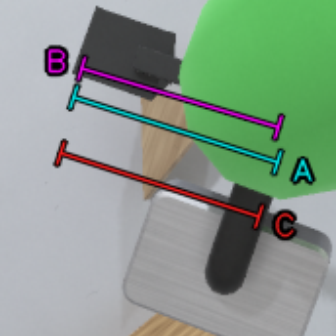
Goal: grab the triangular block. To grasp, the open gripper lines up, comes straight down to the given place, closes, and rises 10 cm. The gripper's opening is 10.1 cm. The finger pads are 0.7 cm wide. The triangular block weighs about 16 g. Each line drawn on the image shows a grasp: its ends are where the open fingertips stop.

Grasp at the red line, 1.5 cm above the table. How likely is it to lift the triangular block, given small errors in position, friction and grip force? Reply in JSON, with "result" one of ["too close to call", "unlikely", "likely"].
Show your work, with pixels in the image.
Open fingertips: [60, 153] and [258, 216]
Way in: clear.
The fingers overlap it by 1.4 cm from their tips.
Width at the pads: 0.8 cm
Once gripped, the pads press on it about 20° from head-on.
Weight: about 16 g
Center of mass: [168, 133], 2.5 cm horizontally from the middle of where it's gripped
The pads can hold that.
Answer: {"result": "likely"}
